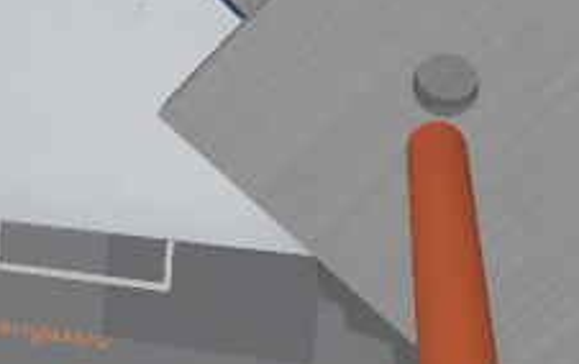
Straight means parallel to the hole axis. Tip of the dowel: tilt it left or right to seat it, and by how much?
Right by 5°
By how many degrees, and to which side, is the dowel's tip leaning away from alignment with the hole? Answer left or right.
5 degrees, left
